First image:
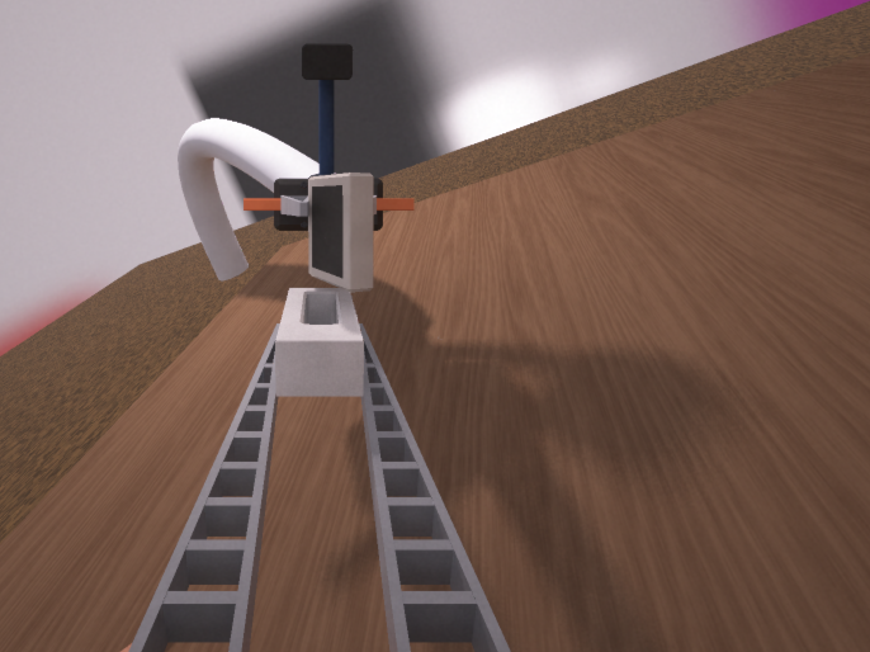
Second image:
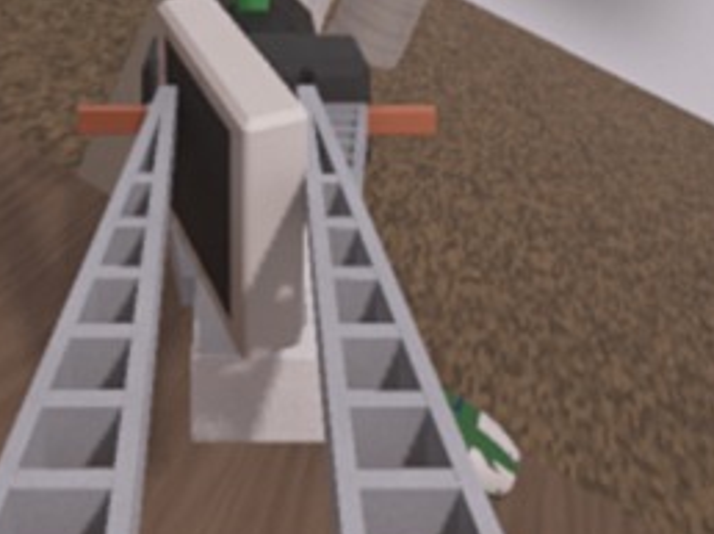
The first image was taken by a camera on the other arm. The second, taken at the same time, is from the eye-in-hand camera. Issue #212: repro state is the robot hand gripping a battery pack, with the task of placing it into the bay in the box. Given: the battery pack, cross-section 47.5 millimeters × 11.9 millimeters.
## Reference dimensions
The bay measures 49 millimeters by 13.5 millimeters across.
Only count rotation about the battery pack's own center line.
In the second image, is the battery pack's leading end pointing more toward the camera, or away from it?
away

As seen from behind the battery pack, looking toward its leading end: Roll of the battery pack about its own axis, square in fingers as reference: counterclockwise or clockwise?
counterclockwise

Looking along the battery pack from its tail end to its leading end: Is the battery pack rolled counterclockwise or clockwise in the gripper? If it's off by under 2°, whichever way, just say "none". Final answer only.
counterclockwise

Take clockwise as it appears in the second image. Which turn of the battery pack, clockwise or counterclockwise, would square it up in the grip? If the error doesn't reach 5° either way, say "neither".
clockwise
